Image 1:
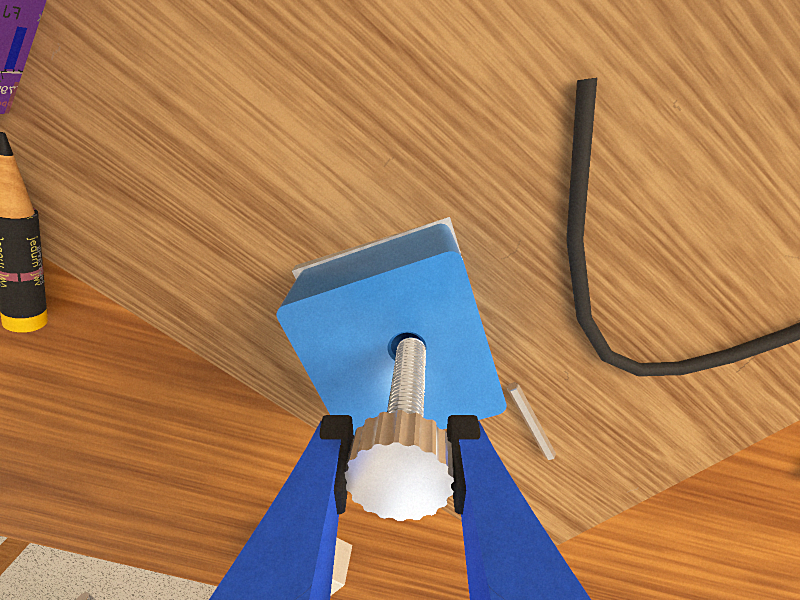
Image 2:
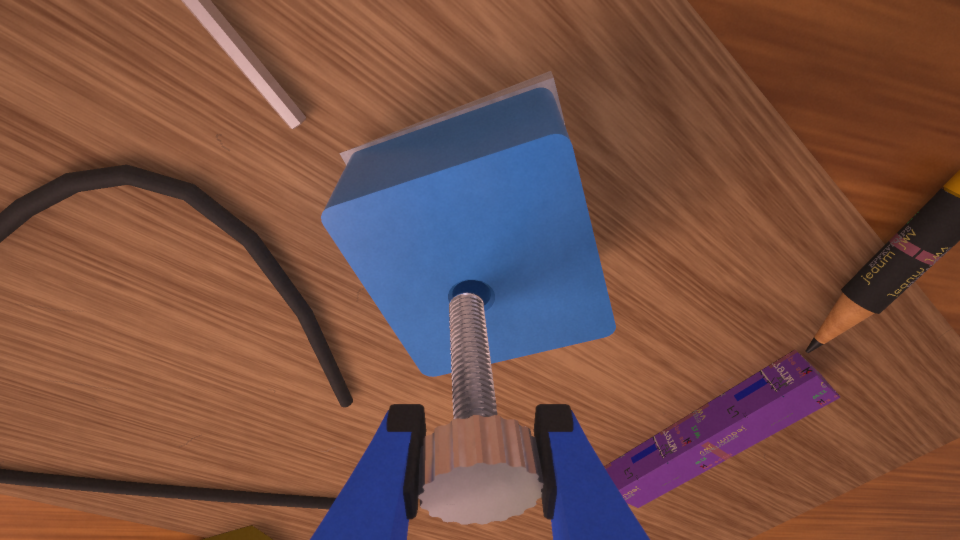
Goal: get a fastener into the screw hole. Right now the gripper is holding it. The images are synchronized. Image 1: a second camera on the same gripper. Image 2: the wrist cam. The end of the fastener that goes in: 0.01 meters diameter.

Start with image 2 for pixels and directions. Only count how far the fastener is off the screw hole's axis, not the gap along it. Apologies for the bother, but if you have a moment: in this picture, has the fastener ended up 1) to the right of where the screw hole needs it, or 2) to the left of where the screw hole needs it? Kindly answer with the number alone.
2

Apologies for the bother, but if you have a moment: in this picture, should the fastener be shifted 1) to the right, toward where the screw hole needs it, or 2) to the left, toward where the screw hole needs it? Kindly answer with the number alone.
1

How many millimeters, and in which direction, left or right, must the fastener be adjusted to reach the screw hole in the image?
1.4 mm, right

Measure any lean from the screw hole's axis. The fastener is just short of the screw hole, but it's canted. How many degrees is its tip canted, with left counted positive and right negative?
+5°

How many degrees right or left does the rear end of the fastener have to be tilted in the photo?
5° left.

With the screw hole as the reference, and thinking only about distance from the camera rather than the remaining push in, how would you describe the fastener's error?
Further from the camera than the target

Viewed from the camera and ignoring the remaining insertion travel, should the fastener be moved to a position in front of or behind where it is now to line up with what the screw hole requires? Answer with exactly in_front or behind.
in_front
